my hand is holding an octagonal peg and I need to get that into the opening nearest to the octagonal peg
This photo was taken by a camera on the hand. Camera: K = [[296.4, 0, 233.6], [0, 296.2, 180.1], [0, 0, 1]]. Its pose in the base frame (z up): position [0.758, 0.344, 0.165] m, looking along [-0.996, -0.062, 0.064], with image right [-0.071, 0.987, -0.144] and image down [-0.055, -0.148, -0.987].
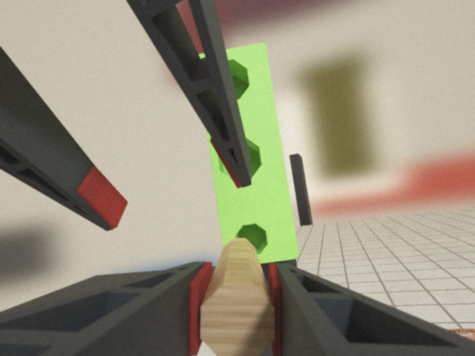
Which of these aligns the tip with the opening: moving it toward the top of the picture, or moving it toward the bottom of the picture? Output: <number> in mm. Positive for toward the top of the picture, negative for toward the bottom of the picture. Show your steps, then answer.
Tip at x=239, y=254, opening at x=251, y=240
Gap along the axis ≈ 29.6 mm
Pushed straight in, it lands at x=241, y=245
Its miss has a component of 5.2 px toward the bottom of the picture
Scale that way ≈ 1.57 px/mm
Offset = 5.2 / 1.57 = 3.3 mm
Answer: 3.3
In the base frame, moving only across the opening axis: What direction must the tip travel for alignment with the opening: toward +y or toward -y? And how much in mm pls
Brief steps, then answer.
Move to the right ≈ 6.4 mm, along [0.00, 0.99, -0.14]
Move toward the bottom of the picture ≈ -3.3 mm, along [0.00, -0.14, -0.99]
y: 6.4 × 0.99 + -3.3 × -0.14 = 6.8 mm
Answer: +y, 6.8 mm
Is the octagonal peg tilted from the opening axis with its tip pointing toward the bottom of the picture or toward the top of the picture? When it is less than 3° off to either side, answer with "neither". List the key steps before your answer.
Tip at x=239, y=254
50 mm back along its center line: x=238, y=277
If it were straight, that would be at x=231, y=279
The difference has a component of 2.6 px toward the top of the picture
At about 2.71 px/mm, that's 2.6 / 2.71 = 1.0 mm
Its tail end leans asin(1.0 / 50) = 1° that way, so its tip points toward the bottom of the picture
Answer: neither
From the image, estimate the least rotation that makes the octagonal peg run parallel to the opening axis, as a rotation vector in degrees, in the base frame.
[0, 1, -3]
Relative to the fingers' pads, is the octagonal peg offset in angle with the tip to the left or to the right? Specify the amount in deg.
left, 3°
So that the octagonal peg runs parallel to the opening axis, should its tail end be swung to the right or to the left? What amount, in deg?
left, 3°
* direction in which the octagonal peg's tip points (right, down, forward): [0.02, 0.07, 1.00]
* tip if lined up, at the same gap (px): x=250, y=248
